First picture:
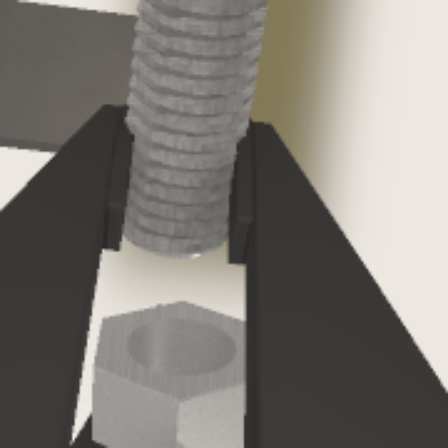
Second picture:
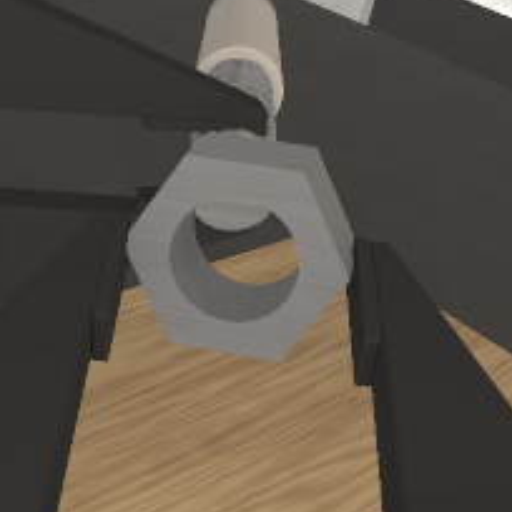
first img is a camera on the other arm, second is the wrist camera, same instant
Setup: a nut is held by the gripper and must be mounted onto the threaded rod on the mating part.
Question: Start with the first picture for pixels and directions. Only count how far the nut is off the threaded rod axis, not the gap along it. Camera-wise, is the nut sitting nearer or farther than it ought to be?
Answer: farther

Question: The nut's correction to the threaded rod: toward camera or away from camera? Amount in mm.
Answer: Toward camera, 3.3 mm.

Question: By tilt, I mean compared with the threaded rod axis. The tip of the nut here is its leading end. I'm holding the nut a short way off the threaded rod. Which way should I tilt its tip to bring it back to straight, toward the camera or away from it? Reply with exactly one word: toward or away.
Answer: toward

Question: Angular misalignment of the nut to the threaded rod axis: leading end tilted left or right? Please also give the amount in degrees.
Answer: 4° left
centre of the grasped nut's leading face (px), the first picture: x=181, y=346
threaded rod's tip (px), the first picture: x=173, y=226
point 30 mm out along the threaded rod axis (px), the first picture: x=151, y=382
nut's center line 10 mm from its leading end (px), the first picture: x=178, y=399
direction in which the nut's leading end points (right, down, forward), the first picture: [0.05, -0.96, -0.28]
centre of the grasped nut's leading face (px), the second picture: x=252, y=228
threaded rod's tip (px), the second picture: x=231, y=188
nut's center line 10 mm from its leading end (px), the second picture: x=239, y=251
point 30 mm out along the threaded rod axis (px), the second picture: x=226, y=267
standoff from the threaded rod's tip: 24.5 mm
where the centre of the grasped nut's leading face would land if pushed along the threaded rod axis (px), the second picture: x=253, y=168
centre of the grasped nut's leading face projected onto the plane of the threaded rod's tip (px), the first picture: x=201, y=216
